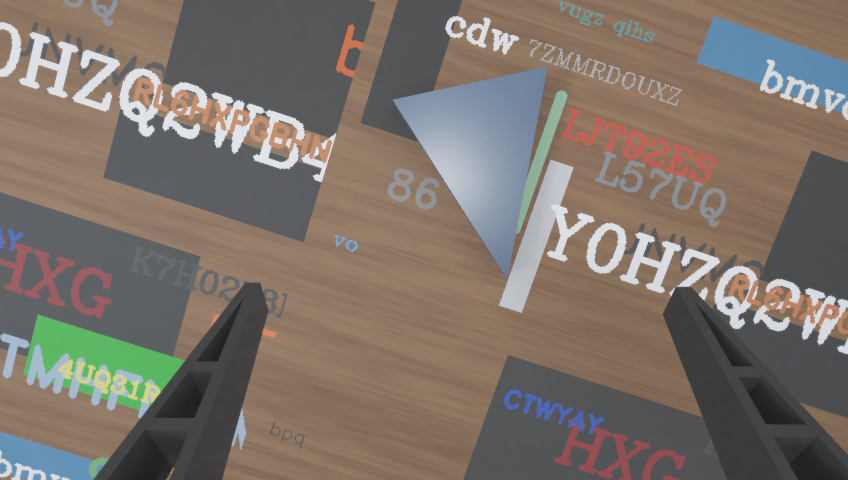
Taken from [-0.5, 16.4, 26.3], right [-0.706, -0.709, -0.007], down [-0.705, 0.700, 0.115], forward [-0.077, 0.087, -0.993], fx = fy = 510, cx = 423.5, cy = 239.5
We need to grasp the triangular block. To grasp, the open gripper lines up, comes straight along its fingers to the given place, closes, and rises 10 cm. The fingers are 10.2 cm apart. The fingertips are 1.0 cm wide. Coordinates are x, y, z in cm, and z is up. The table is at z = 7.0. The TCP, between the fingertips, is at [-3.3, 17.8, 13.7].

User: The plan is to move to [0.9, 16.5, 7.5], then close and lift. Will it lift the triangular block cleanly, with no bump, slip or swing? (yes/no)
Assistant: yes

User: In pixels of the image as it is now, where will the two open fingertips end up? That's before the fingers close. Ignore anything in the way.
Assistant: [258, 153] and [537, 155]

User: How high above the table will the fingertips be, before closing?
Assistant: 0.5 cm

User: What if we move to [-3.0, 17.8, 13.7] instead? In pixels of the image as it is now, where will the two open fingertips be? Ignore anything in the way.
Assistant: [256, 289] and [661, 292]

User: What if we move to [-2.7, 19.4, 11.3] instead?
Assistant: [237, 302] and [577, 305]
